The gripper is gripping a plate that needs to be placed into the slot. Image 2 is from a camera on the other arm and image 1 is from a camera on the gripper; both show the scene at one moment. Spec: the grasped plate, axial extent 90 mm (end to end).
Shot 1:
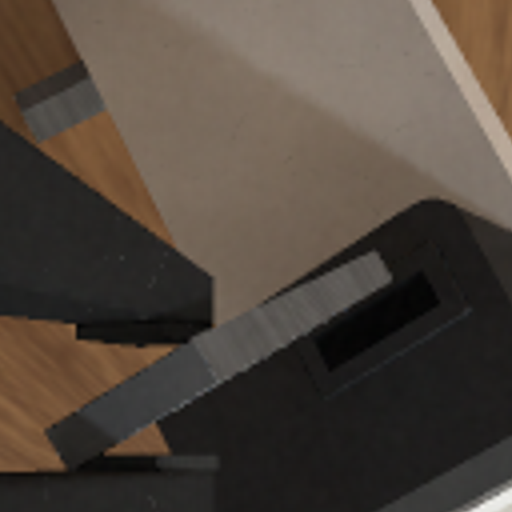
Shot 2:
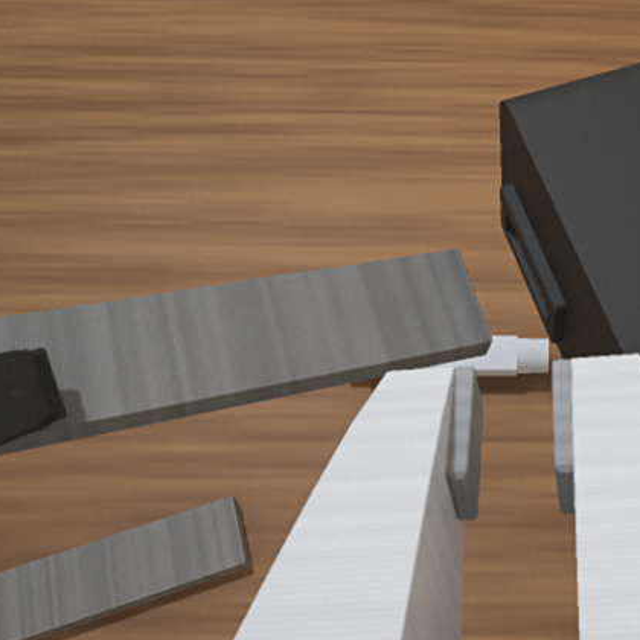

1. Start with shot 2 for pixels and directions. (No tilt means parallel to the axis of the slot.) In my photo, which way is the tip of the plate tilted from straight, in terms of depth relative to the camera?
Away from the camera
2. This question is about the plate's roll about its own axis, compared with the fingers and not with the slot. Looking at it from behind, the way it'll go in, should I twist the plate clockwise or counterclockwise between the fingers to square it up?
clockwise
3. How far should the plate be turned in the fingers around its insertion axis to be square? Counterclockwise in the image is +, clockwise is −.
-28°
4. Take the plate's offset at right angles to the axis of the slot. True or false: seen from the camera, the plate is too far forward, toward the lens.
False
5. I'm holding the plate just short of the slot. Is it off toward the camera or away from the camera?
It's off away from the camera.
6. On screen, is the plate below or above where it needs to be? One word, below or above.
below
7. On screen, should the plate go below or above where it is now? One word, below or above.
above
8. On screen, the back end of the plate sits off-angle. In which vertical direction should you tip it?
Down
